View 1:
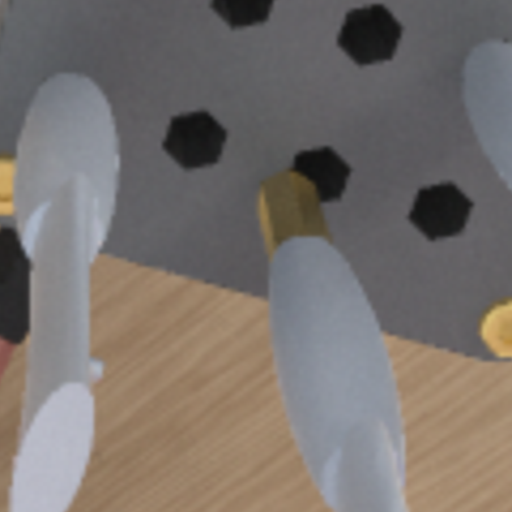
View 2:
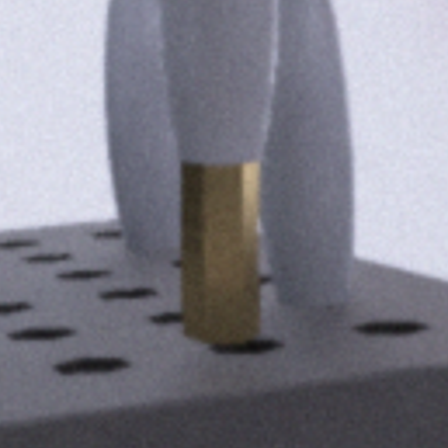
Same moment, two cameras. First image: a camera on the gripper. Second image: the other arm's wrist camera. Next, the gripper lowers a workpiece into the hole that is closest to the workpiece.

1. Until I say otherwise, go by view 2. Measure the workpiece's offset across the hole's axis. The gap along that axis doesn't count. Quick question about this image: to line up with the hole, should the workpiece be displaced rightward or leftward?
It should be displaced rightward.

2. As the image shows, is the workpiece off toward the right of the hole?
No

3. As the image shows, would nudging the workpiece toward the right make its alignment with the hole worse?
No

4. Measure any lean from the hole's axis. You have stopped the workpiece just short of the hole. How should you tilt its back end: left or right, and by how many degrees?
Left, 3°

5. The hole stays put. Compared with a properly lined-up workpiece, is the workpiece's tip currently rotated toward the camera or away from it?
The tip is rotated 2° away from the camera.

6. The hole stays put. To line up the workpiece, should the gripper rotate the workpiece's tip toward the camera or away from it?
Rotate the tip 2° toward the camera.

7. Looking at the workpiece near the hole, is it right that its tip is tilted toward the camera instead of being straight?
No

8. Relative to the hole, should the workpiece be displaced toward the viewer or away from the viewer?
Away from the viewer

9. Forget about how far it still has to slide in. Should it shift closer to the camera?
No

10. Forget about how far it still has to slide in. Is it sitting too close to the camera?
Yes
